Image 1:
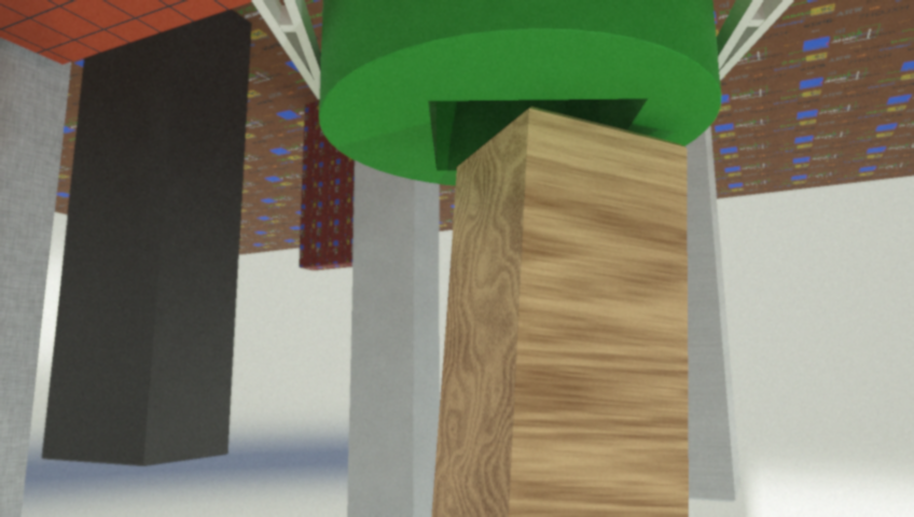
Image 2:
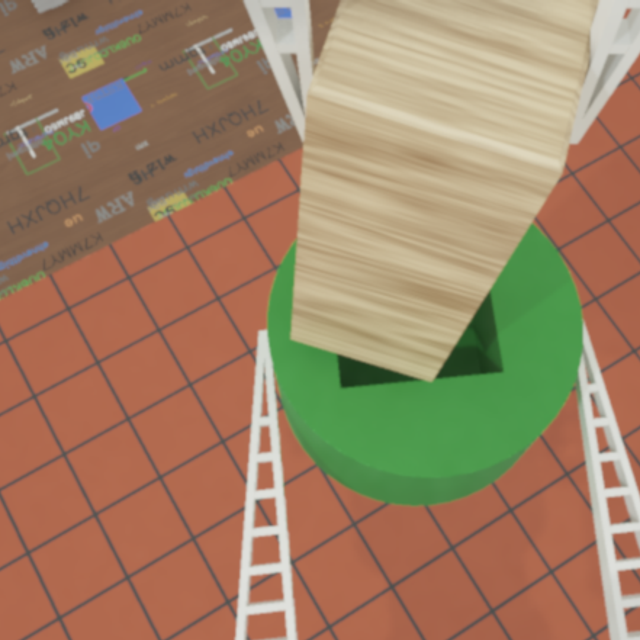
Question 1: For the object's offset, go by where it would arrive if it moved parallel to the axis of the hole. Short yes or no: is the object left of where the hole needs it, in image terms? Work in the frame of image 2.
Yes

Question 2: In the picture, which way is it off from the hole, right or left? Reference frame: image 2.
left

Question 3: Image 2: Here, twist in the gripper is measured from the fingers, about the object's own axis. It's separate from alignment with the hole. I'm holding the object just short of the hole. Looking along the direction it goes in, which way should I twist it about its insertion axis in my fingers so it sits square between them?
Counterclockwise

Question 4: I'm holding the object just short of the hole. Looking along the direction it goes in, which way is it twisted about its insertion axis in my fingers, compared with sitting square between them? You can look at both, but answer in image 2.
Clockwise

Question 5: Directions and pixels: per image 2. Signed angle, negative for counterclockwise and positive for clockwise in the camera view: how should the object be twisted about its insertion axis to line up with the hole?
-22°

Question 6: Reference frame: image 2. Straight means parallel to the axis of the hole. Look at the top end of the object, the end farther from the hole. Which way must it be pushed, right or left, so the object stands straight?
Left

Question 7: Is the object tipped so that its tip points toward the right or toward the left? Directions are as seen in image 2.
Its tip points toward the left.
